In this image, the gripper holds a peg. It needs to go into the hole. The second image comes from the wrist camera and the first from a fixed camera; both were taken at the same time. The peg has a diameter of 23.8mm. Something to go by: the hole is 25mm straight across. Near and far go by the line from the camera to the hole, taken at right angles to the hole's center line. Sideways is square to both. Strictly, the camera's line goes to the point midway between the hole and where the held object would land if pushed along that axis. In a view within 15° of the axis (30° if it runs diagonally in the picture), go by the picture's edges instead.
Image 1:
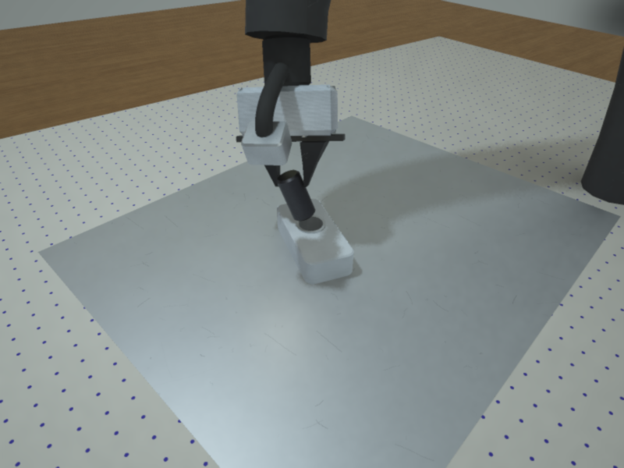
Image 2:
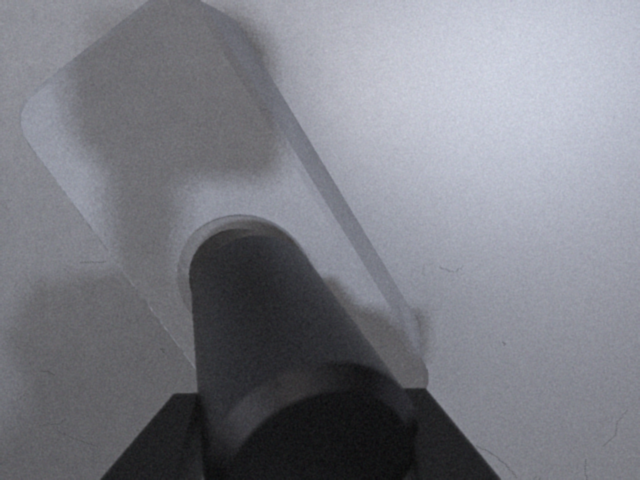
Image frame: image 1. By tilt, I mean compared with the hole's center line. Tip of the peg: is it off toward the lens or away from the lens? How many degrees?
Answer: Toward the lens, 5°

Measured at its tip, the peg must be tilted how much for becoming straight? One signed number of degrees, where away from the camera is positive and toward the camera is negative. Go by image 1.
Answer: +5°

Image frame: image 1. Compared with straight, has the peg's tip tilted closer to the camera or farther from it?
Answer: Closer to the camera.

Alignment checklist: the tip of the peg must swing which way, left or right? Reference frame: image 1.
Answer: left

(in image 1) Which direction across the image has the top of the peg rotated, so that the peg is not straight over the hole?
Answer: Left

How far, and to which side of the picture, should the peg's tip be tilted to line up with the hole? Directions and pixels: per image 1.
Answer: 21° to the left

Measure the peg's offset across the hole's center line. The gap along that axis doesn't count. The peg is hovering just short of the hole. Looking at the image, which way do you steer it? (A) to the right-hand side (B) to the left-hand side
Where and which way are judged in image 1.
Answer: A

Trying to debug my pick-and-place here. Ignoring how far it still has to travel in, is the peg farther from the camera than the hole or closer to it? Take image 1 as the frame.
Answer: Closer

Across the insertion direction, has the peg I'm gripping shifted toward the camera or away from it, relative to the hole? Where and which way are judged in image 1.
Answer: It has shifted toward the camera.

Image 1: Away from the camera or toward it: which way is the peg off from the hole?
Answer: toward
